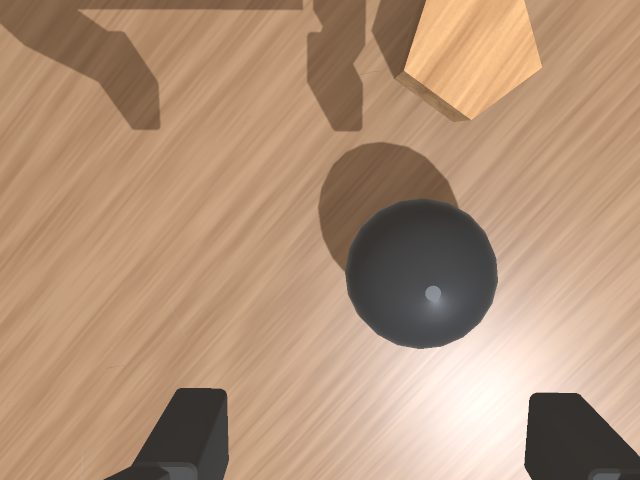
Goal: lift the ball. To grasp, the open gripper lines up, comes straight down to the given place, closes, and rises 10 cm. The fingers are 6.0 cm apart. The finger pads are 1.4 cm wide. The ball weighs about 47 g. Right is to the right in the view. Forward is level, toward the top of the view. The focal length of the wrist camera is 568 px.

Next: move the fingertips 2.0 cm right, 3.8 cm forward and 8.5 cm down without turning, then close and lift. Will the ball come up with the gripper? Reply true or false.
false

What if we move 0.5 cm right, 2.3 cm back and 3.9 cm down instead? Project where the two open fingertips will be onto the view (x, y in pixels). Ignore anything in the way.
[273, 432] and [491, 435]

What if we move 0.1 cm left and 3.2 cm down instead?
[246, 365] and [480, 367]

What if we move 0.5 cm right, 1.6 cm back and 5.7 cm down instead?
[279, 382] and [476, 384]

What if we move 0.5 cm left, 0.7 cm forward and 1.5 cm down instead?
[218, 364] and [484, 367]

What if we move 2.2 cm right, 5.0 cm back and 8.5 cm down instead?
[332, 435] and [497, 437]

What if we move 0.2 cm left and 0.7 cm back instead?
[220, 459] and [514, 463]

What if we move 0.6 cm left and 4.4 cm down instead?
[234, 347] and [450, 350]
